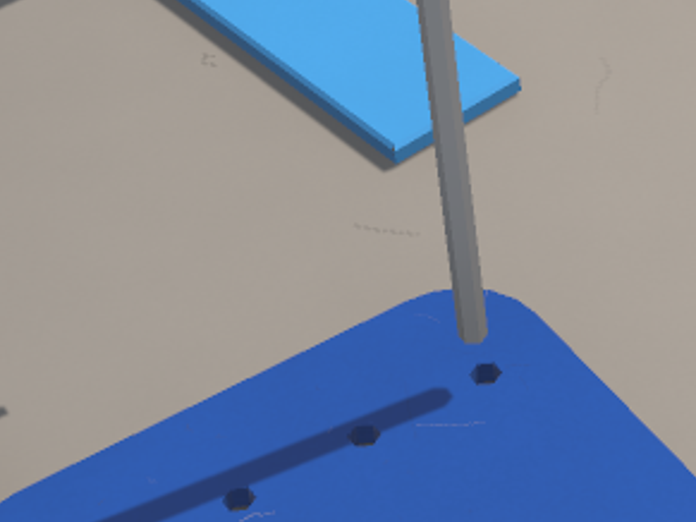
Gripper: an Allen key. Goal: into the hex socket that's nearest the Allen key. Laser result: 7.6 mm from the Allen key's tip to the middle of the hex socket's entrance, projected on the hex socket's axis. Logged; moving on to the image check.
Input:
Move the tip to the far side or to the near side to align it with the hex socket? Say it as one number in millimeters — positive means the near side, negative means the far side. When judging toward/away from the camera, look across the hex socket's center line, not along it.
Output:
-1
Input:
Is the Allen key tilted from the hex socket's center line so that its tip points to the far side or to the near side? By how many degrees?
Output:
0.0°
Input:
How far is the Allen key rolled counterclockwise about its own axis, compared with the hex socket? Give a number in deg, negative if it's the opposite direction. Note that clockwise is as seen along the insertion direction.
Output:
-2.3
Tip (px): [473, 335]
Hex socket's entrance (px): [485, 373]
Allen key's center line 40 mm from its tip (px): [441, 75]
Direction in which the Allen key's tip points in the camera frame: [0.07, 0.80, 0.60]
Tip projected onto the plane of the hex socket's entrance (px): [478, 381]
